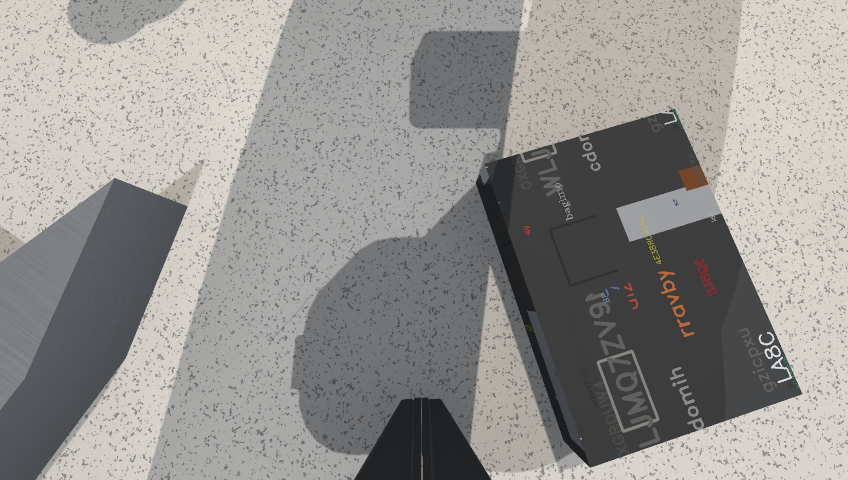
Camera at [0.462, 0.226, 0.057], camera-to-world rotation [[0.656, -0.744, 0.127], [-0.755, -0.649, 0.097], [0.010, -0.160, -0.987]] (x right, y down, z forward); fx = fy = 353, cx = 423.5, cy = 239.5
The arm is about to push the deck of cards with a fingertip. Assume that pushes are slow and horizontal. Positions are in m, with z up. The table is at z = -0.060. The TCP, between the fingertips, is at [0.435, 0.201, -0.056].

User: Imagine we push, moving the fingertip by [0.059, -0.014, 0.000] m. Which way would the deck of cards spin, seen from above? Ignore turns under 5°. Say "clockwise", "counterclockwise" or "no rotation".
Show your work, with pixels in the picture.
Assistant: The push goes from [421, 419] to [577, 301].
In the picture, it goes mostly right.
The center of mass is at [619, 275]. Projected to the push's height, it's at [611, 276].
The push's line passes through the center of mass.
Pushing right, through the center of mass, slides it with almost no turn.
Answer: no rotation
